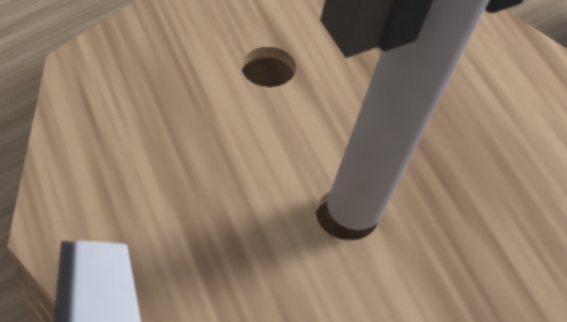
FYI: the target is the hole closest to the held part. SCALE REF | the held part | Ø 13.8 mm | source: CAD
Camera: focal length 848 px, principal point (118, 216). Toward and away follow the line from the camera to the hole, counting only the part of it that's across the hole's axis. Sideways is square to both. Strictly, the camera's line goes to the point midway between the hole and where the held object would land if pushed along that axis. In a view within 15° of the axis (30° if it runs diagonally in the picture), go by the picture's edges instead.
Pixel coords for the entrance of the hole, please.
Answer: (347, 214)
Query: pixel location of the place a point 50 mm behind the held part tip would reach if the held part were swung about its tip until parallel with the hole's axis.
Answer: (396, 73)
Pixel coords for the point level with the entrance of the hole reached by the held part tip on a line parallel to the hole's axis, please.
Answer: (352, 213)
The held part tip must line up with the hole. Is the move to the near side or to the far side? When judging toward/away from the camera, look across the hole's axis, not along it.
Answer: near side
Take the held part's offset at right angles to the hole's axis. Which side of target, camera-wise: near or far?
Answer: Far.
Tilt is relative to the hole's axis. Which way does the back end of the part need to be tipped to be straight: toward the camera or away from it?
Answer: The back end needs to be tipped away from the camera.
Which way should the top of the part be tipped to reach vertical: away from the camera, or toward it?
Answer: away
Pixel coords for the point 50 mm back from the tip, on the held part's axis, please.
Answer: (405, 88)
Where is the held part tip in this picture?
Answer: (353, 209)
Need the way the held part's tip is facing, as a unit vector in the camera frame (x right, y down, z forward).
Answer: [0.04, 0.48, 0.88]
